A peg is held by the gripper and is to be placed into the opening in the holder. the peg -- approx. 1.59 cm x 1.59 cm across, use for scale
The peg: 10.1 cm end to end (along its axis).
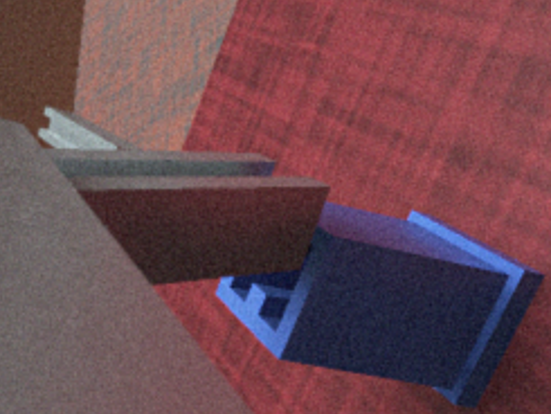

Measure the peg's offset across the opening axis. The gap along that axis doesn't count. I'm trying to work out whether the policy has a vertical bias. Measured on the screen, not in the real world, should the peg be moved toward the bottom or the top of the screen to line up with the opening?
Bottom
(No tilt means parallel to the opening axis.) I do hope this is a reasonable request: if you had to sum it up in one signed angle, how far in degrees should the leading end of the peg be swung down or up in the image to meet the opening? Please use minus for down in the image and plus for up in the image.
-10°
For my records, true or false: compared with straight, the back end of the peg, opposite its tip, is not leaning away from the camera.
True
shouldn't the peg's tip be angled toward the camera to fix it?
yes
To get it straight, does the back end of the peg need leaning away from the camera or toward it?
Away from the camera
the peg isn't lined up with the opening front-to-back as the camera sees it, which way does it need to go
back, away from the camera
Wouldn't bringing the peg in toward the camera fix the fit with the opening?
No
